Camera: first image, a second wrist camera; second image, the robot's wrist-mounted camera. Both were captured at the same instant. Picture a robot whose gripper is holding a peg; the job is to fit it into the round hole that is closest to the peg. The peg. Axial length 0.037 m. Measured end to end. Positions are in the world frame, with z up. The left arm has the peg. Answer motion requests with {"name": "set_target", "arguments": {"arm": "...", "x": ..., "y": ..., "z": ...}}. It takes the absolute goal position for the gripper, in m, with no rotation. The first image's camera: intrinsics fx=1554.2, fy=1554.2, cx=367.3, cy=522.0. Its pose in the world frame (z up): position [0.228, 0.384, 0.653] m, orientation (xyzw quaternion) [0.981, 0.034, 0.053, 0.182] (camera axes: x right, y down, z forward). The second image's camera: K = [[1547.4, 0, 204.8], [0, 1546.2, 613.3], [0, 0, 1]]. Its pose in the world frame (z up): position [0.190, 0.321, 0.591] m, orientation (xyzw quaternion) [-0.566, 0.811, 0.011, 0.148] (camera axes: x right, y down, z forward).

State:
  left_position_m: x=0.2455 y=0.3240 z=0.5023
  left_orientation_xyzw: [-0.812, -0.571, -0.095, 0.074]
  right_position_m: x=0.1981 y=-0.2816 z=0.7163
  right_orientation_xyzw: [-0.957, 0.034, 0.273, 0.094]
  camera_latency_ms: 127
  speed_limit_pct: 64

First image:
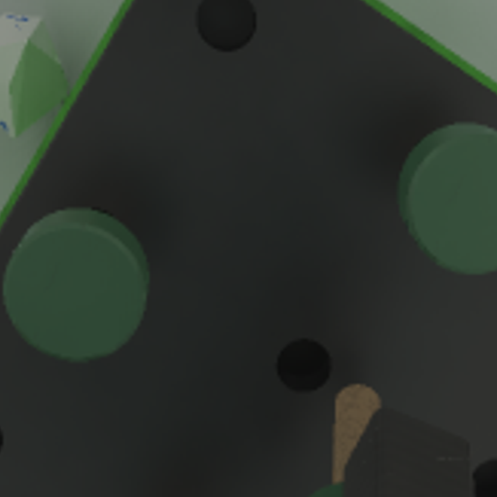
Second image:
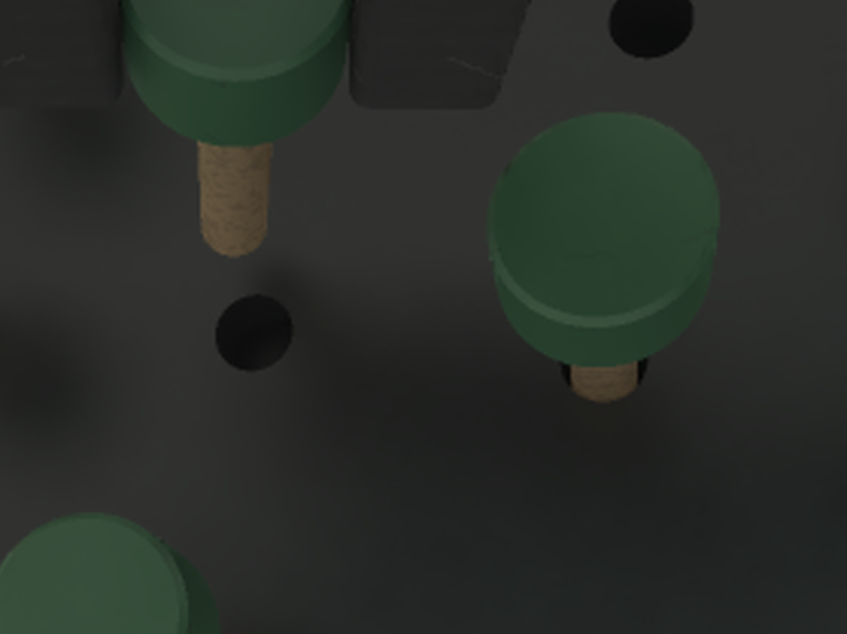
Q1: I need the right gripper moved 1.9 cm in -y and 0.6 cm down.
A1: {"name": "set_target", "arguments": {"arm": "right", "x": 0.1981, "y": -0.3006, "z": 0.7103}}
